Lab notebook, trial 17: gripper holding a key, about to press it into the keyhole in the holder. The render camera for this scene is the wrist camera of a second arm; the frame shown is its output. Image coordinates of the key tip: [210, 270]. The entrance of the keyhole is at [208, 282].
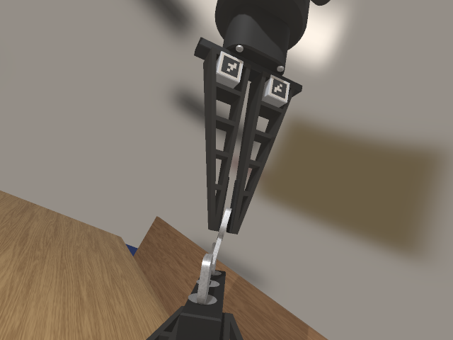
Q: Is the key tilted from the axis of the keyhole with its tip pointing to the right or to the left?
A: left

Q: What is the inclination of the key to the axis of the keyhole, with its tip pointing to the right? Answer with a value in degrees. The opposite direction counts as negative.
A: -10

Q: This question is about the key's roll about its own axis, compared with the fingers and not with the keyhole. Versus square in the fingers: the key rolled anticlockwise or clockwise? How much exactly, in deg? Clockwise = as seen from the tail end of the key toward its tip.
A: Unclear from this view: somewhere between 47 degrees clockwise and 10 degrees clockwise. I'd look again from closer, or from another side.

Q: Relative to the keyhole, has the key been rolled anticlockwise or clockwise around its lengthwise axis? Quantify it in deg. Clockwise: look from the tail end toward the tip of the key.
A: Can't tell exactly from this view: somewhere between 4 degrees clockwise and 33 degrees anticlockwise. A closer look or another angle would help.

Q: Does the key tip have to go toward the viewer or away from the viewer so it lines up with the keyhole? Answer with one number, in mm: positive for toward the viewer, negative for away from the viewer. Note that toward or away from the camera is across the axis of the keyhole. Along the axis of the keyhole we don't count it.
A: 1.8

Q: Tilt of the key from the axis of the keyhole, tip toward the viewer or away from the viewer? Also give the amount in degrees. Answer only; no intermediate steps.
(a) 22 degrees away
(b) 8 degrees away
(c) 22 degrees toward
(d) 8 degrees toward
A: c
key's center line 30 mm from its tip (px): [224, 223]
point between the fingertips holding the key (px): [222, 231]
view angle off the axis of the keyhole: 75 degrees
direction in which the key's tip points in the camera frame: [-0.28, 0.79, -0.55]
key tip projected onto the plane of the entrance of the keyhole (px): [208, 282]
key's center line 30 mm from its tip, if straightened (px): [217, 218]
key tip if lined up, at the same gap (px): [209, 270]
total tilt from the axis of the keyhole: 24 degrees
